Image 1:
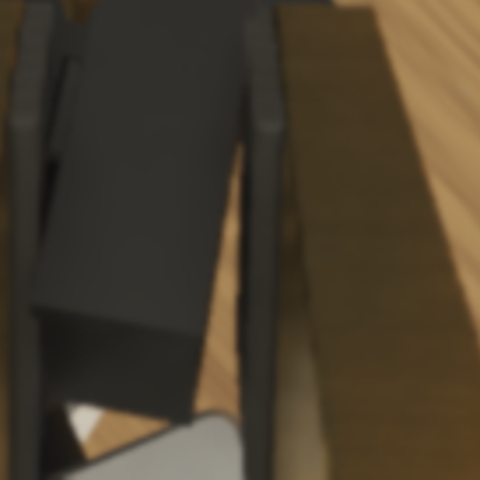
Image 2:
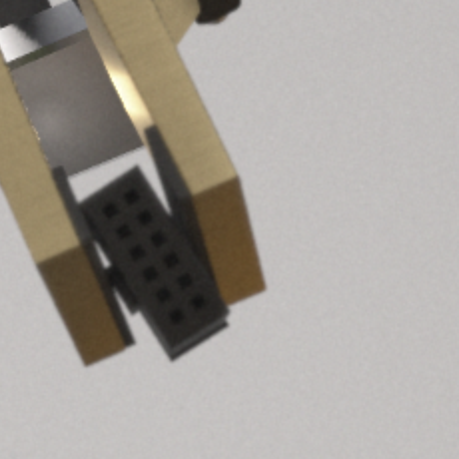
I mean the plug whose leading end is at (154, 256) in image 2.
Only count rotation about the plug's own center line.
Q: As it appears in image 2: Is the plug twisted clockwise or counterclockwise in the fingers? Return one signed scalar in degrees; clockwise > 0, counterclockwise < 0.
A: -9
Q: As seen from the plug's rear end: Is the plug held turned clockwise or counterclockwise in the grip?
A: Clockwise
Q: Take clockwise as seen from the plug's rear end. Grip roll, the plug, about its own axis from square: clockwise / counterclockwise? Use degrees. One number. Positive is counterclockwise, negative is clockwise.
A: -9
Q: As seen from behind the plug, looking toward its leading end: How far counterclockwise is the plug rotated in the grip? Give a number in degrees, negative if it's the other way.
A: -9
